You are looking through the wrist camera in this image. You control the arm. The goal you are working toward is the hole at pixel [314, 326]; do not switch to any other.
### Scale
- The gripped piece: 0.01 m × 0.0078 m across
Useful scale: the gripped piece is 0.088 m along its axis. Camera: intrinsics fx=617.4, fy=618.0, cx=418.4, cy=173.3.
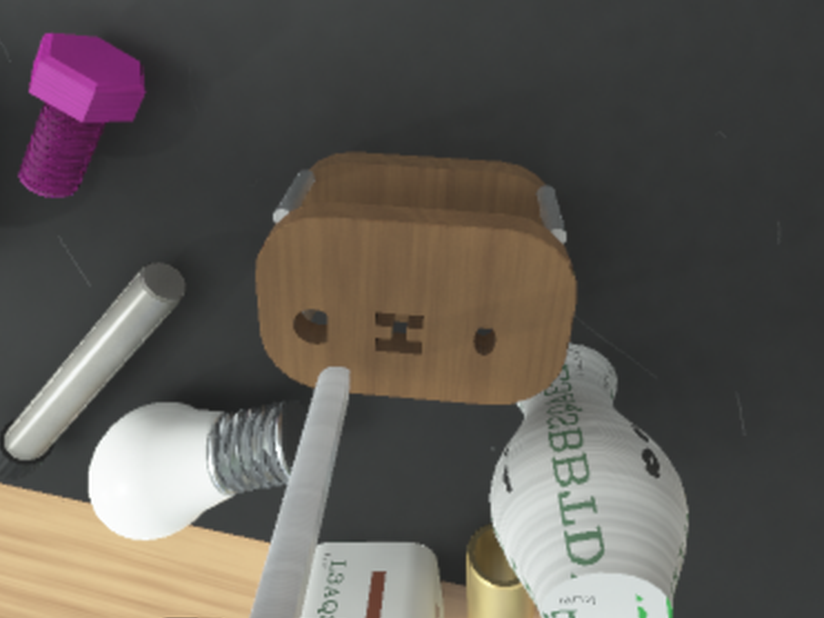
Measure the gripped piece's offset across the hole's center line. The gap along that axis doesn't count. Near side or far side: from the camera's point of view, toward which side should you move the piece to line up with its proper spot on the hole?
Near side
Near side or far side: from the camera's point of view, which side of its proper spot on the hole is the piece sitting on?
Far side
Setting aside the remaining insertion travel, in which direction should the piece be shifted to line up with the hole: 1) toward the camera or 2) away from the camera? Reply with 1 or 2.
1
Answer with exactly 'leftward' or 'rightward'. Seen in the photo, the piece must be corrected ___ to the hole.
leftward
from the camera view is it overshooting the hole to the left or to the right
to the right
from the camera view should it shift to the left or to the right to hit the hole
to the left
